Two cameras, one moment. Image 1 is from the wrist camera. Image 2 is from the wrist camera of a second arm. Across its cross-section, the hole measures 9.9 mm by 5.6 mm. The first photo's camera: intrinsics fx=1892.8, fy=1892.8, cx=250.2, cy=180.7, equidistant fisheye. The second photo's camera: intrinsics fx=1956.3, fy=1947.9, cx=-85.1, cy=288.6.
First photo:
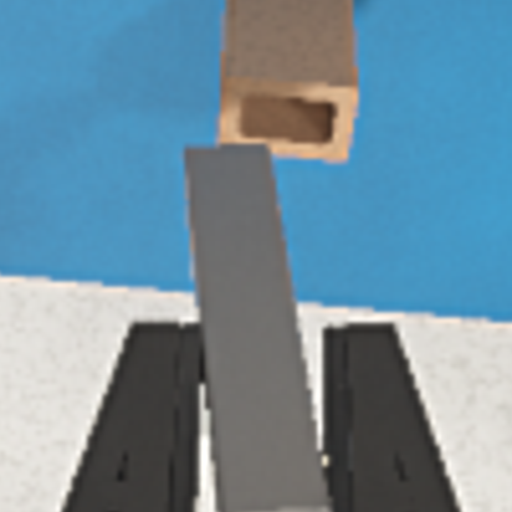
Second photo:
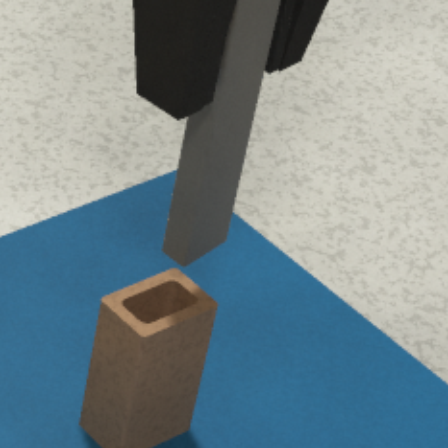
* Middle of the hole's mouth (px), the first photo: (287, 119)
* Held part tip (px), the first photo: (226, 163)
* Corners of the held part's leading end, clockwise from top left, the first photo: (182, 146), (270, 142), (269, 179), (183, 183)
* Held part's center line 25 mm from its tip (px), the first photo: (246, 315)
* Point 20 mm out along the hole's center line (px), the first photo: (288, 242)
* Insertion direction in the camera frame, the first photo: [0.01, -0.60, 0.80]
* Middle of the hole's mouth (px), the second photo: (159, 301)
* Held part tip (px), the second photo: (194, 244)
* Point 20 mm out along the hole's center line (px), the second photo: (184, 183)
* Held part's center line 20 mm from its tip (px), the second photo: (217, 133)
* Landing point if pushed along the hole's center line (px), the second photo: (186, 281)
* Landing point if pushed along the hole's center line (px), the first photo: (227, 125)

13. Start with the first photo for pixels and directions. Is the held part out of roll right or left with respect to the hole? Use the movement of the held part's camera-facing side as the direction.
Left

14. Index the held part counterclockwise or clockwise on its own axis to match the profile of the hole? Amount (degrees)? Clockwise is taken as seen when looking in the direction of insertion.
Clockwise, 7 degrees

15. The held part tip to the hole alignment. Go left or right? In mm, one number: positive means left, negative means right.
-6.1

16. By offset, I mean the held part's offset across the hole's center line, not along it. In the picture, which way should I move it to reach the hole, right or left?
right

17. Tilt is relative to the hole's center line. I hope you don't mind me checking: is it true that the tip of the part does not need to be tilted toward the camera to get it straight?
No

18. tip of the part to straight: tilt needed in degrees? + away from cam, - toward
-4°

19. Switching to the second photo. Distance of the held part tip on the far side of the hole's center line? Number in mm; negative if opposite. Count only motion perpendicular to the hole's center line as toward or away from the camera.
+5.4

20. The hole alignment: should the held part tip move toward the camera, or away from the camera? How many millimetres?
Toward, 5.4 mm

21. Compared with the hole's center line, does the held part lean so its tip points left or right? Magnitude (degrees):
0 degrees

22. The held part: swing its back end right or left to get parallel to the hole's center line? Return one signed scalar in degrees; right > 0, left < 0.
0
